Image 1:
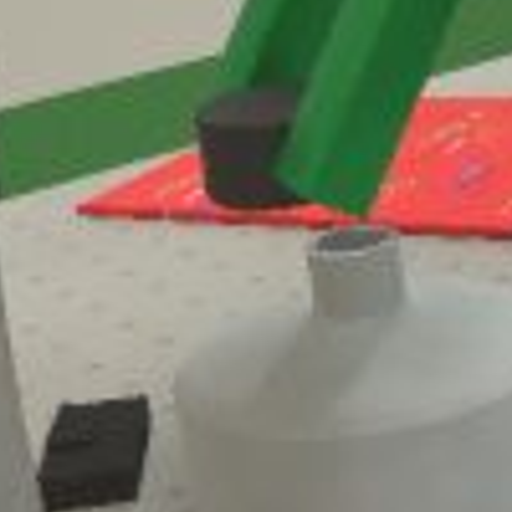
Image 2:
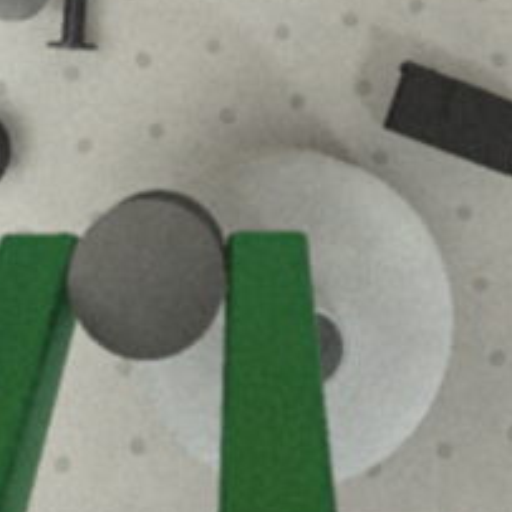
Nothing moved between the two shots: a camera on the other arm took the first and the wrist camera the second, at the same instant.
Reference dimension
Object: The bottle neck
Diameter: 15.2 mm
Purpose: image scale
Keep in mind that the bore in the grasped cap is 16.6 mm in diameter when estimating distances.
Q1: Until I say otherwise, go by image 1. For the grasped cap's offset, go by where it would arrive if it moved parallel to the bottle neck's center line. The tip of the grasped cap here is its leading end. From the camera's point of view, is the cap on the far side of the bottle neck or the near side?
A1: The near side
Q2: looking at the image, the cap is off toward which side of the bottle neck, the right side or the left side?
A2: the left side
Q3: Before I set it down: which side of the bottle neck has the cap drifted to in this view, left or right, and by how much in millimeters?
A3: Left, 9 millimeters
